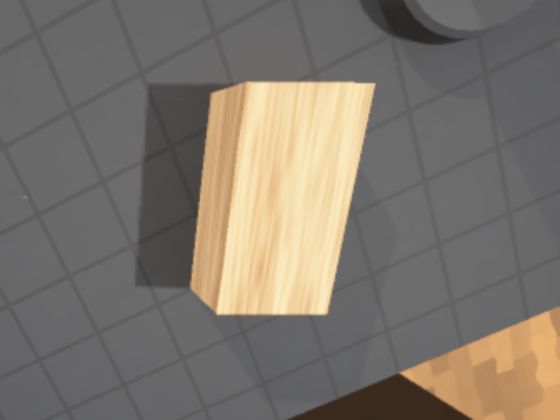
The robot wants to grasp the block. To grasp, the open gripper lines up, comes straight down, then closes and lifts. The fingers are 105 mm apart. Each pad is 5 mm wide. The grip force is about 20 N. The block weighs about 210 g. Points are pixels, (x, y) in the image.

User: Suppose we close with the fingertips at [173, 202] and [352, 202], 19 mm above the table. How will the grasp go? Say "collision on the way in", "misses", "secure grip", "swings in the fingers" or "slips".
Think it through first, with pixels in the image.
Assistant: Way in: clear.
The fingers overlap it by 30 mm from their tips.
Width at the pads: 61 mm
Once gripped, the pads press on it head-on.
Weight: about 210 g
Center of mass: [268, 202], 1 mm horizontally from the middle of where it's gripped
The pads can hold that.
Answer: secure grip
